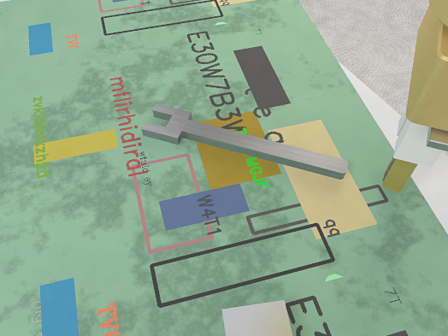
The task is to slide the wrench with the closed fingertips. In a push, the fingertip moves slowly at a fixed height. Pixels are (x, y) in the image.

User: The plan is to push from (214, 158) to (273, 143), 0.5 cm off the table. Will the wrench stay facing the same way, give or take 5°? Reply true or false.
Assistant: false

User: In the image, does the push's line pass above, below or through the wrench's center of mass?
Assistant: Below it

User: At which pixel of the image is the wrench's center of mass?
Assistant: (234, 141)

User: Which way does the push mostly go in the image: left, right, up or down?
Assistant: right
